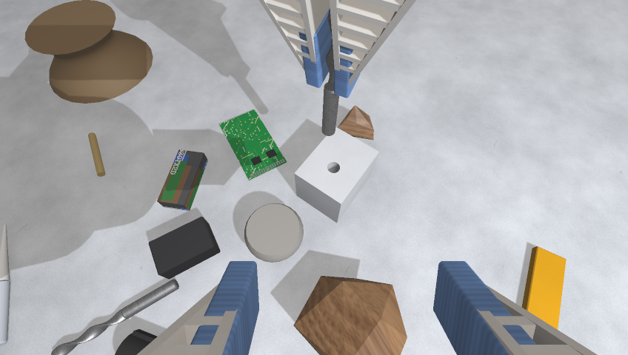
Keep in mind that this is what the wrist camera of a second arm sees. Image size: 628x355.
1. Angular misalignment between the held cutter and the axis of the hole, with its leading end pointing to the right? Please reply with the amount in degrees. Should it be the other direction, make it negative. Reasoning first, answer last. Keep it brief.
Leading end at (328, 131)
30 mm back along its center line: (331, 94)
If it were straight, that would be at (331, 94)
The difference has a component of 0.0 px to the right
At about 2.07 px/mm, that's 0.0 / 2.07 = 0.0 mm
Its top leans asin(0.0 / 30) = 0° that way
So: 0

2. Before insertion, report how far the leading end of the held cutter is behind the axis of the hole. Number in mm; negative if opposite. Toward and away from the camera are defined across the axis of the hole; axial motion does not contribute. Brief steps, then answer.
Leading end at (328, 131), hole at (333, 167)
Gap along the axis ≈ 45.9 mm
Pushed straight in, it lands at (325, 170)
Its miss has a component of 3.4 px toward the viewer
Scale that way ≈ 1.25 px/mm
Offset = 3.4 / 1.25 = 2.7 mm
So: -2.7

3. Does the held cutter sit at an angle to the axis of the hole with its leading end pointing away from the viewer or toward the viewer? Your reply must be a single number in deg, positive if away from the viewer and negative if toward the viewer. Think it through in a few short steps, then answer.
Leading end at (328, 131)
30 mm back along its center line: (331, 94)
If it were straight, that would be at (331, 94)
The difference has a component of 0.0 px toward the viewer
At about 1.57 px/mm, that's 0.0 / 1.57 = 0.0 mm
Its top leans asin(0.0 / 30) = 0° that way
So: 0
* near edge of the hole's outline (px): (333, 173)
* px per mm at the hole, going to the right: 1.4
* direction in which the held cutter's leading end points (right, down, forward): [-0.01, 0.48, 0.87]
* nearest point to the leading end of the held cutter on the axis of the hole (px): (338, 128)
